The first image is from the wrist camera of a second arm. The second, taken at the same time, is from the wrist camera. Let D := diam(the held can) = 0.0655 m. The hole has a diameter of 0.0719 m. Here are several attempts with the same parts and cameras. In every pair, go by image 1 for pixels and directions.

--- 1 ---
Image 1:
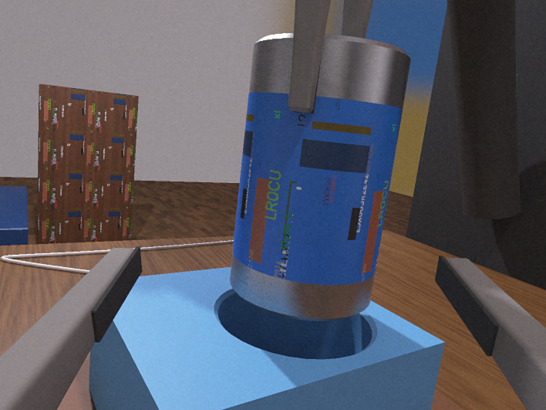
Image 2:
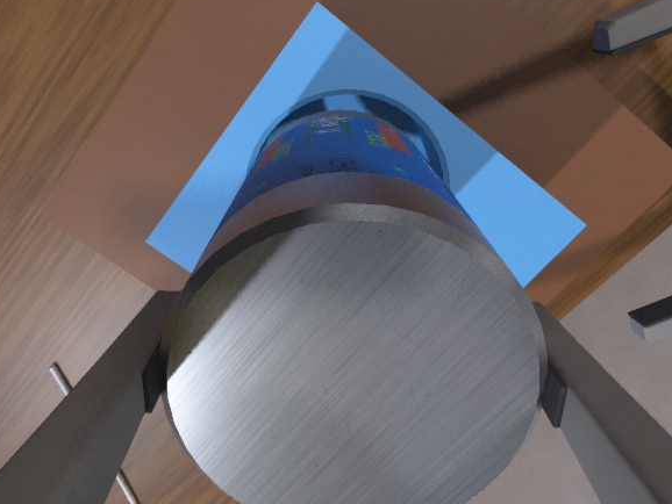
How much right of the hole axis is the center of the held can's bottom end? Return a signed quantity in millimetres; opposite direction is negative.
0.4

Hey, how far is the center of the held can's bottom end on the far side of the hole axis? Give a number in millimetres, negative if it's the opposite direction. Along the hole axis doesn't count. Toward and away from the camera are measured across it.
2.8
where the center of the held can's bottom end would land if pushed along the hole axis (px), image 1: (295, 311)
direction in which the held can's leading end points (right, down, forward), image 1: [-0.11, 0.98, 0.18]

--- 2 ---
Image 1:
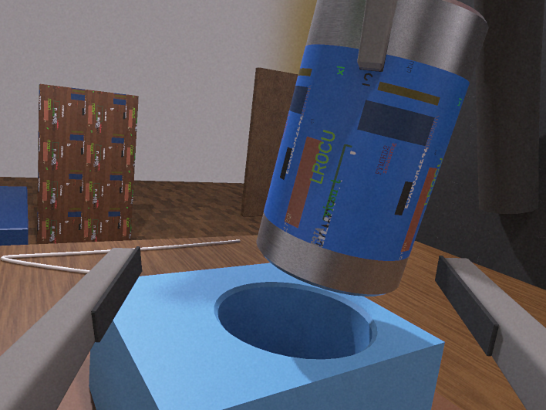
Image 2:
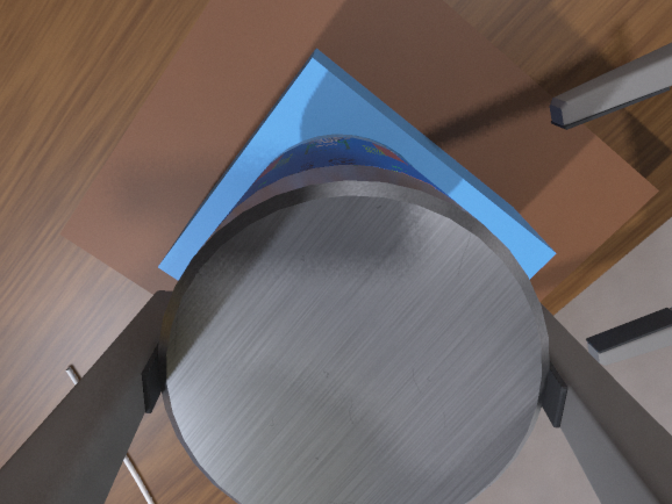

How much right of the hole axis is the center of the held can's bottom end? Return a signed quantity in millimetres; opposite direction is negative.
10.7

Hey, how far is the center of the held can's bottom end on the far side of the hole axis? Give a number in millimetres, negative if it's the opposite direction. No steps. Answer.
-0.6
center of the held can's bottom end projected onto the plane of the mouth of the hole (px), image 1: (317, 318)
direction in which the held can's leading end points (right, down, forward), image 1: [-0.24, 0.94, 0.24]
